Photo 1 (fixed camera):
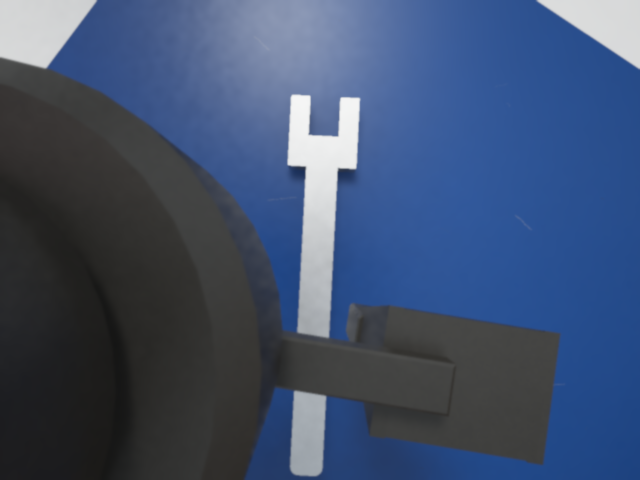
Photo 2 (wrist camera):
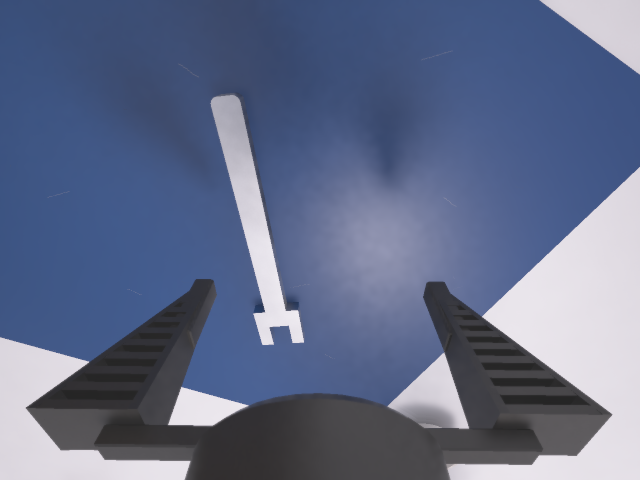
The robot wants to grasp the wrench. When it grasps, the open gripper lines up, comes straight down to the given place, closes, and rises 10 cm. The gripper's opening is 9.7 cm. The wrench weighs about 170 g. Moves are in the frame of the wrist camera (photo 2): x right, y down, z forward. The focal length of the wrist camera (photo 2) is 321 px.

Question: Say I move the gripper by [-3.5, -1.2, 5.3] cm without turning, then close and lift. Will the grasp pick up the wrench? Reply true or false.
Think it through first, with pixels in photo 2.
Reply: Open fingertips: [187, 255] and [341, 257]
Their height above the table: 0.2 cm
Way in: clear.
The fingers overlap it by 0.6 cm from their tips.
Width at the pads: 1.4 cm
Once gripped, the pads press on it about 5° from head-on.
Weight: about 170 g
Center of mass: [263, 255], 0.2 cm horizontally from the middle of where it's gripped
The pads can hold that.
Answer: true

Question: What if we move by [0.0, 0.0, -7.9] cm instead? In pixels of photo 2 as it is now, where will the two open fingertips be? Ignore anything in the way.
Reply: [98, 341] and [542, 345]

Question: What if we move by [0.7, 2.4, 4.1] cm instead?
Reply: [250, 318] and [414, 320]
